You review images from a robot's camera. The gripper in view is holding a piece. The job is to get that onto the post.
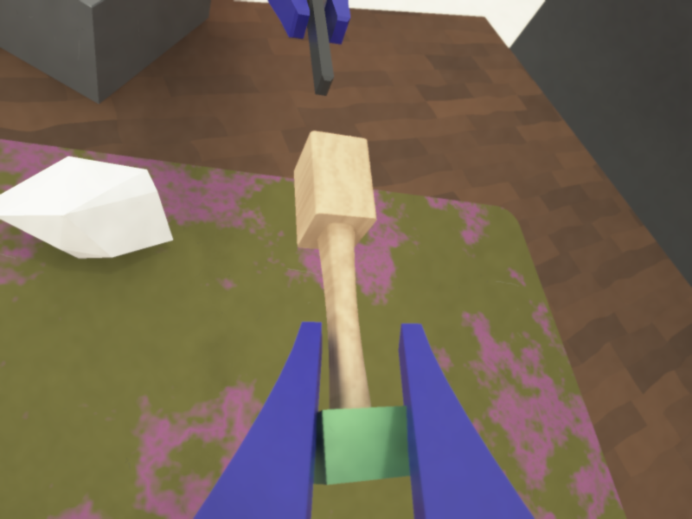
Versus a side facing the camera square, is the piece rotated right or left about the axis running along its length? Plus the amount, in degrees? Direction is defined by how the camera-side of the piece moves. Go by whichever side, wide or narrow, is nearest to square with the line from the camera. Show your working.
Across its leading end, its midline runs from (301, 152) to (355, 159)
Square to the camera, that would run from (300, 158) to (357, 153)
So it's rolled about 20° right
So: 20° right
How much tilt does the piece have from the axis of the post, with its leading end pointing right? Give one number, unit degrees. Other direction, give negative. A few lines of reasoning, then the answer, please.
Leading end at (329, 156)
50 mm back along its center line: (343, 337)
If it were straight, that would be at (351, 334)
The difference has a component of 8.0 px left
At about 4.4 px/mm, that's 8.0 / 4.4 = 1.8 mm
Its back end leans asin(1.8 / 50) = 2° that way, so its leading end points right
So: 2
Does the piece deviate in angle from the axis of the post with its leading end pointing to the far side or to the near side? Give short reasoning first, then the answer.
Leading end at (329, 156)
50 mm back along its center line: (343, 337)
If it were straight, that would be at (351, 334)
The difference has a component of 2.0 px to the far side
At about 1.2 px/mm, that's 2.0 / 1.2 = 1.7 mm
Its back end leans asin(1.7 / 50) = 2° that way, so its leading end points to the near side
So: near side
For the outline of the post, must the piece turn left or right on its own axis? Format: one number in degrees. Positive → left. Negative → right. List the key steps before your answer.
Across its leading end, its midline runs from (301, 152) to (355, 159)
Matched to the post, that would run from (301, 152) to (355, 159)
So it's rolled about 0°
So: 0
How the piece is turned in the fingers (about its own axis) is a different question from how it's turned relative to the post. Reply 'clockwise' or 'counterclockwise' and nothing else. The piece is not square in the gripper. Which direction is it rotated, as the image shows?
clockwise
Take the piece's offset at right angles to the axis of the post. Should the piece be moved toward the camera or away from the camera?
toward the camera
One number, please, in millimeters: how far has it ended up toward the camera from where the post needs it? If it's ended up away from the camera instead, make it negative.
-3.8 mm
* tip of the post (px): (324, 88)
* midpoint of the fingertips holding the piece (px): (360, 334)
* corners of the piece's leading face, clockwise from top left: (310, 129), (368, 138), (344, 178), (293, 172)
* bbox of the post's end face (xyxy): [319, 80, 330, 95]
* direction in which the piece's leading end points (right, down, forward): [-0.08, -0.92, 0.39]
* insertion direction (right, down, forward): [-0.12, -0.90, 0.42]
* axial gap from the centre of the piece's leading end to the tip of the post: 20.5 mm
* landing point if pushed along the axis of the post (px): (321, 98)
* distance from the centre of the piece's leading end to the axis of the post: 4.0 mm
